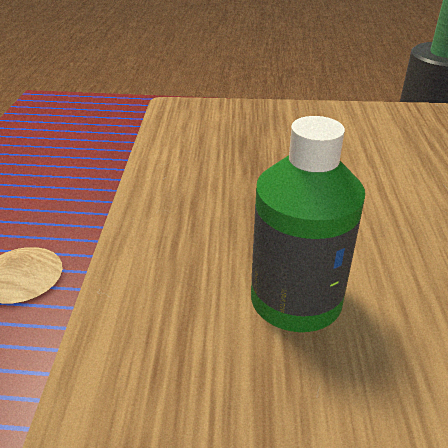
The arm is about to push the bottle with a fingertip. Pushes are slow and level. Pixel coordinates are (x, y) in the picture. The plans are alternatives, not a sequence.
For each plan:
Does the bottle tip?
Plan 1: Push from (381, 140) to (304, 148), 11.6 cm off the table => Yes.
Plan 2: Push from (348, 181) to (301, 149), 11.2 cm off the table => Yes.
